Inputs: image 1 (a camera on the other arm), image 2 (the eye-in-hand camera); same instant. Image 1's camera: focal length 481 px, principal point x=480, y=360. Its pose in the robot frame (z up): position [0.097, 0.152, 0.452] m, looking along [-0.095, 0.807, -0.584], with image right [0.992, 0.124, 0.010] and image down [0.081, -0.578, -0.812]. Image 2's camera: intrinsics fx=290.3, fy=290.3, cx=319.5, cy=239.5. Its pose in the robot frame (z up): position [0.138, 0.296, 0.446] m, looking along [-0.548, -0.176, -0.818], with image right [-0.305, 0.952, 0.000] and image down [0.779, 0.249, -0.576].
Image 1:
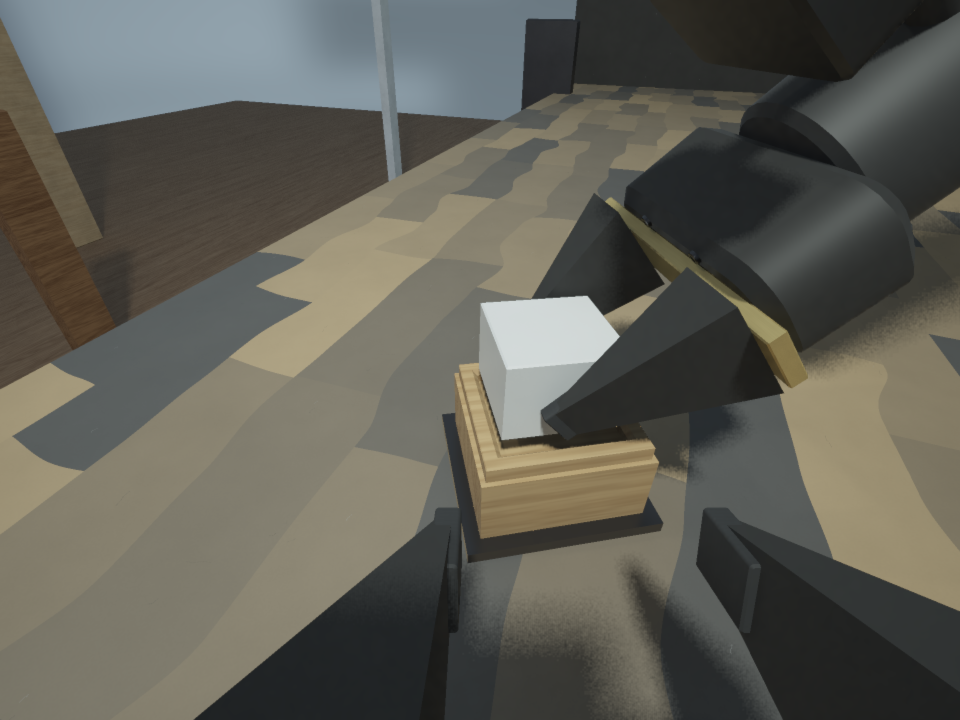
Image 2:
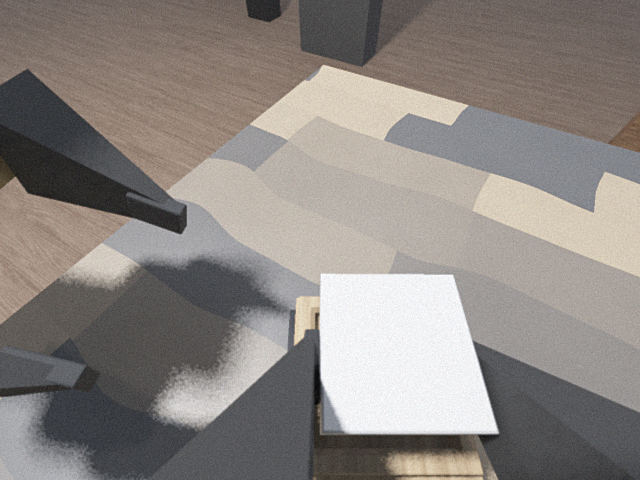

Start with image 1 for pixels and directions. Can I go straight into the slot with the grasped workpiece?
No. Move the grasped workpiece 1.8 mm right. Then guide it straight in.

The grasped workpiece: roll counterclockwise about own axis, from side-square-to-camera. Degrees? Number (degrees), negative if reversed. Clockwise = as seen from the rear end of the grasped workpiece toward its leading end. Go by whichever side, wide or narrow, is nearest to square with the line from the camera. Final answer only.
21
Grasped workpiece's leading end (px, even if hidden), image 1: x=543, y=396
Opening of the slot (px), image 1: x=547, y=401
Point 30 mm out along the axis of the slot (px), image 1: x=554, y=343
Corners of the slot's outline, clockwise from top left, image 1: x=477, y=372, x=582, y=360, x=629, y=436, x=501, y=453
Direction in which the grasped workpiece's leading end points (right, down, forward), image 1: [-0.02, 0.82, 0.57]
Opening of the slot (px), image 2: x=377, y=371
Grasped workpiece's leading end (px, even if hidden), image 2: x=378, y=364
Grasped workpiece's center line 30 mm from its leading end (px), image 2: x=394, y=345
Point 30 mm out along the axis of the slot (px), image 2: x=392, y=352
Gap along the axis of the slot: 3.3 mm
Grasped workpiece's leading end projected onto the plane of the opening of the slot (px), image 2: x=376, y=366
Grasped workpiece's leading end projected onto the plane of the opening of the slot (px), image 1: x=542, y=402
